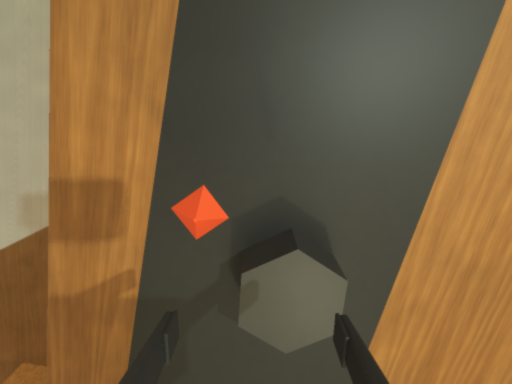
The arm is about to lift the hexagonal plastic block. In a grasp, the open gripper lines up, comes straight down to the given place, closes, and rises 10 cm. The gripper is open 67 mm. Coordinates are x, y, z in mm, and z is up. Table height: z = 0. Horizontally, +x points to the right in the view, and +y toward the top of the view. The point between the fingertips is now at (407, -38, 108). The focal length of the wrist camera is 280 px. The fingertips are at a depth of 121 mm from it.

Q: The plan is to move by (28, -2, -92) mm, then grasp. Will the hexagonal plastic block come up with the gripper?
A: No
